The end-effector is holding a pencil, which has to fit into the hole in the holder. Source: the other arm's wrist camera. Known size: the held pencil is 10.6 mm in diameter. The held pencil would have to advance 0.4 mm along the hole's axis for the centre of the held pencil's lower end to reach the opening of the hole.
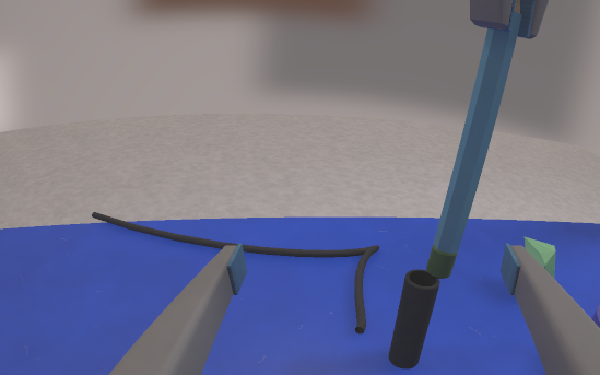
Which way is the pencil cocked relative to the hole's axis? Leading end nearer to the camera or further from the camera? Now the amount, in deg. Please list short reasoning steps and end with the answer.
Leading end at [437, 273]
50 mm back along its center line: [470, 159]
If it were straight, that would be at [464, 158]
The difference has a component of 0.9 px further from the camera
At about 0.67 px/mm, that's 0.9 / 0.67 = 1.3 mm
Its rear end leans asin(1.3 / 50) = 1° that way, so its leading end points nearer to the camera
Answer: 1° nearer
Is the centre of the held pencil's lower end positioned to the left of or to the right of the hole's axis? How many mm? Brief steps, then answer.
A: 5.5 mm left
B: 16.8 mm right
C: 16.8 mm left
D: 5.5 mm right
Leading end at [437, 273], hole at [422, 278]
Gap along the axis ≈ 0.4 mm
Pushed straight in, it lands at [437, 273]
Its miss has a component of 13.3 px to the right
Scale that way ≈ 2.42 px/mm
Offset = 13.3 / 2.42 = 5.5 mm
Answer: D
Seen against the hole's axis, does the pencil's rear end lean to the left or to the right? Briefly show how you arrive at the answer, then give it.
Leading end at [437, 273]
50 mm back along its center line: [470, 159]
If it were straight, that would be at [464, 158]
The difference has a component of 5.7 px to the right
At about 2.72 px/mm, that's 5.7 / 2.72 = 2.1 mm
Its rear end leans asin(2.1 / 50) = 2° that way, so its leading end points to the left
Answer: right
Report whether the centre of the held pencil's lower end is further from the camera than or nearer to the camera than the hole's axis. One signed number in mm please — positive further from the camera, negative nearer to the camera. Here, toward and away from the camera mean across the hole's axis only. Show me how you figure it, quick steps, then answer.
Leading end at [437, 273], hole at [422, 278]
Gap along the axis ≈ 0.4 mm
Pushed straight in, it lands at [437, 273]
Its miss has a component of 7.9 px further from the camera
Scale that way ≈ 1.27 px/mm
Offset = 7.9 / 1.27 = 6.2 mm
Answer: 6.2
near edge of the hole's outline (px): [420, 285]
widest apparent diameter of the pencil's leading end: 20 px
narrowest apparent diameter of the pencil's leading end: 10 px
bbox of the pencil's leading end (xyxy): [427, 267, 447, 278]
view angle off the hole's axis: 58°
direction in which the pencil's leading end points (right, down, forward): [-0.18, 0.84, 0.51]
